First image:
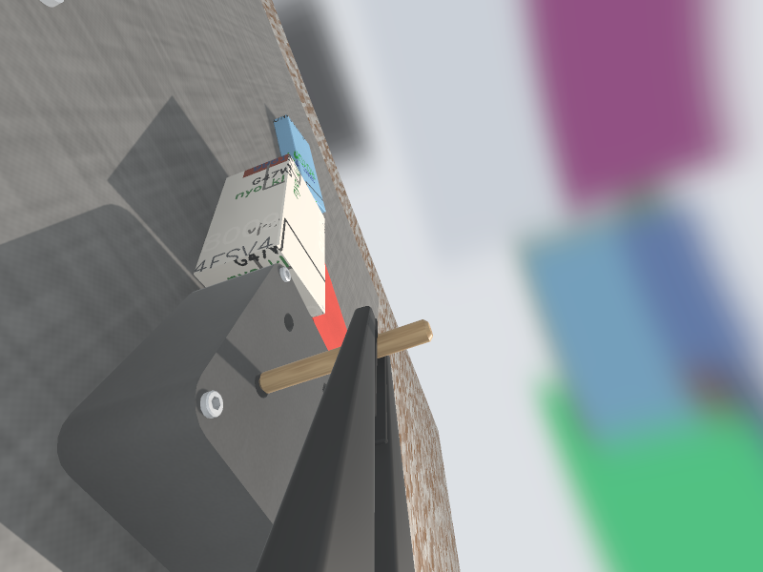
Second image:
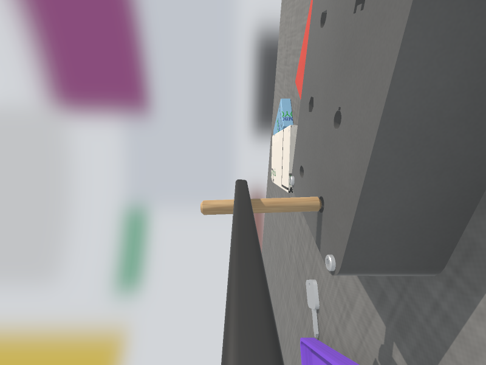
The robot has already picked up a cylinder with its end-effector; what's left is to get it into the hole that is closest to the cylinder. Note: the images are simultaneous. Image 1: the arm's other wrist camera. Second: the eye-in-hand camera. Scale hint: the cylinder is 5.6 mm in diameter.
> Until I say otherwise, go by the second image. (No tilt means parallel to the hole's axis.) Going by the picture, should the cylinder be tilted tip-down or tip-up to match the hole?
tip-down

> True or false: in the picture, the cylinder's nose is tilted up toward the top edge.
True

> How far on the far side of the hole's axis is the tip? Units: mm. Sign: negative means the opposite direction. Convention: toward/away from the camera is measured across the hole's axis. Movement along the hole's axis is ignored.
0.6

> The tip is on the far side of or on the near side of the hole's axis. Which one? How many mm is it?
0.6 mm to the far side

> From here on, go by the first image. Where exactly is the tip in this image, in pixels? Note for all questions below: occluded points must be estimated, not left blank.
(263, 383)

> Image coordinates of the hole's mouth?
(261, 385)

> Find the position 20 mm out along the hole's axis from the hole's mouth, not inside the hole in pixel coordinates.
(333, 365)

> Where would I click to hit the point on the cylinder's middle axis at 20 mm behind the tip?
(332, 360)

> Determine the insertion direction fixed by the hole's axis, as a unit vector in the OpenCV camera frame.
[-0.94, 0.30, 0.16]

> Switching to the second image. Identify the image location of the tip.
(320, 203)

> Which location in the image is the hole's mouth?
(321, 204)

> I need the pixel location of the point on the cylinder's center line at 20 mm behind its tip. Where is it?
(268, 205)

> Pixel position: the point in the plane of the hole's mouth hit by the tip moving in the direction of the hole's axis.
(320, 203)

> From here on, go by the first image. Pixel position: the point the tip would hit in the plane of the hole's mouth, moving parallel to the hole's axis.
(262, 383)
